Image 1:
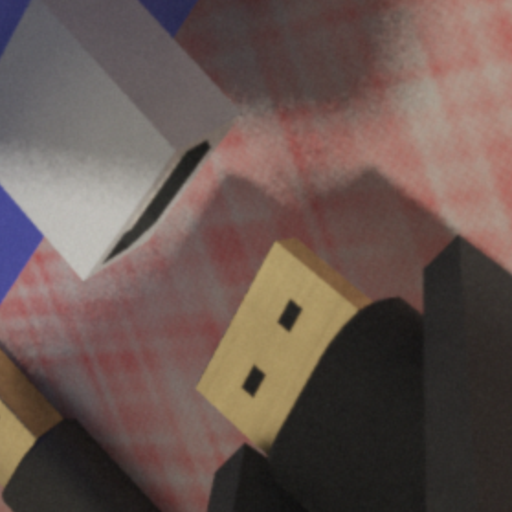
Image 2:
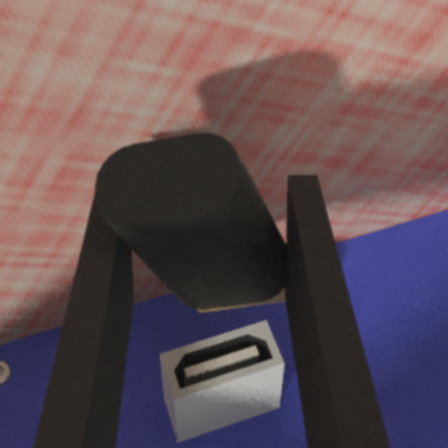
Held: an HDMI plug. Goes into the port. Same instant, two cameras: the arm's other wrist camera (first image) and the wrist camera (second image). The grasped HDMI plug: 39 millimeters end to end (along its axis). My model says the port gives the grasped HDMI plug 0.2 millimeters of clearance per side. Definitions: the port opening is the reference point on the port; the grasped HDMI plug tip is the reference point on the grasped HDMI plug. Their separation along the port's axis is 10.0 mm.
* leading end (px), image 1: (249, 309)
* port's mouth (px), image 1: (161, 199)
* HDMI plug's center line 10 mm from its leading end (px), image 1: (342, 390)
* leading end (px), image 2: (246, 291)
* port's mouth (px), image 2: (221, 358)
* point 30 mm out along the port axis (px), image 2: (222, 244)
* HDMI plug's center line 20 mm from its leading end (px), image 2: (210, 241)
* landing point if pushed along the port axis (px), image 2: (245, 326)
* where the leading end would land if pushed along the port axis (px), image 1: (166, 216)
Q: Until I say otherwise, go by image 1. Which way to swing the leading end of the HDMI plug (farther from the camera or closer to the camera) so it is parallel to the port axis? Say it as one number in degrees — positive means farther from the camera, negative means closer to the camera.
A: -18
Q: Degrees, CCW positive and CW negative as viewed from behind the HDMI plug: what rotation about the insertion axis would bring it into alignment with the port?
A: 18°
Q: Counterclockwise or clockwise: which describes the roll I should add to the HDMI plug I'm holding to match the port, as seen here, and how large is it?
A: Counterclockwise, 18°.
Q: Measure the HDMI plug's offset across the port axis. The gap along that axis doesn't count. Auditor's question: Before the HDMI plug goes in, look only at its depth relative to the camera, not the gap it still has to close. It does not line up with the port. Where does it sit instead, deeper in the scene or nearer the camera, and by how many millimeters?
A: Deeper in the scene, 6 mm
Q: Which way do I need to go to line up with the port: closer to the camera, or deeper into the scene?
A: Closer to the camera.
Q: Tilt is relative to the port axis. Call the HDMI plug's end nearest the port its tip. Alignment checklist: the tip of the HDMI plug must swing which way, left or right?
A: right
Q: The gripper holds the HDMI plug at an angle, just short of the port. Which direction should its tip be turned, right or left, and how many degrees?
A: Right, 7 degrees
